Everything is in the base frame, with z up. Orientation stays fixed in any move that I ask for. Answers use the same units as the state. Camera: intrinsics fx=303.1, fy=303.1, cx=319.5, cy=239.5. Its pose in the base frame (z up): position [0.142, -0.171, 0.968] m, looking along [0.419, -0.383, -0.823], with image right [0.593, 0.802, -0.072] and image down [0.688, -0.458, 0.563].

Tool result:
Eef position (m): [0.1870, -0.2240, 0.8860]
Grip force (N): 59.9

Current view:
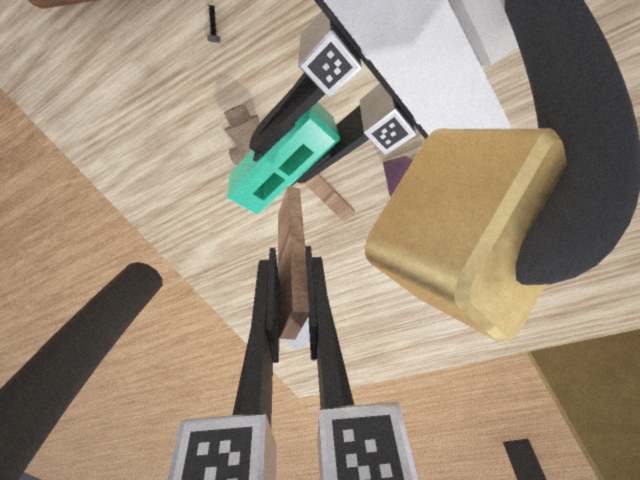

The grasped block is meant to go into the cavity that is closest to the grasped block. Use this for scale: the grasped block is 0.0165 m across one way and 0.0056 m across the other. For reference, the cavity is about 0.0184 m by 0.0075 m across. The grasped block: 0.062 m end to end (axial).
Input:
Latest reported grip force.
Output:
59.9 N

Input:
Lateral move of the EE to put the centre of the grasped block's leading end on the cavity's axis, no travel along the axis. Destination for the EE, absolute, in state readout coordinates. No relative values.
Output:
[0.1860, -0.2170, 0.8863]

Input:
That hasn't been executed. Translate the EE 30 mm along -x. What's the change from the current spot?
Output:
[-0.0300, 0.0000, 0.0000]
